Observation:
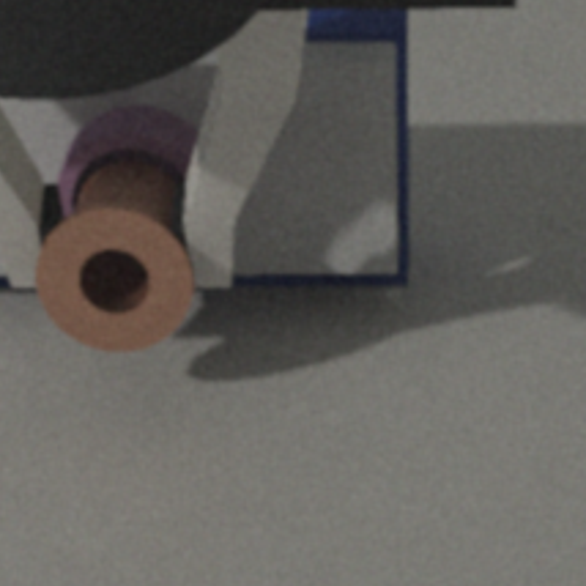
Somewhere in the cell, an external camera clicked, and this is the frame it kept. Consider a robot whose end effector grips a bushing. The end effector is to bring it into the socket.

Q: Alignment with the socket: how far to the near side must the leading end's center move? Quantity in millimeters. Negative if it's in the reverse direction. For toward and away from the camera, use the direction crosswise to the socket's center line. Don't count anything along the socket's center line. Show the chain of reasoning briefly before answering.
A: Leading end at (132, 213), socket at (133, 206)
Gap along the axis ≈ 1.4 mm
Pushed straight in, it lands at (133, 209)
Its miss has a component of 3.3 px to the far side
Scale that way ≈ 5.1 px/mm
Offset = 3.3 / 5.1 = 0.6 mm
=> 0.6
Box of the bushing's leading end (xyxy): [77, 161, 187, 263]
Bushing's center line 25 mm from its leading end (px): (116, 274)
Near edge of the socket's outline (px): (148, 151)
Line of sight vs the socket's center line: 25°
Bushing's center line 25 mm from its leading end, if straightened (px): (116, 274)
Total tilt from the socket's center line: 0°
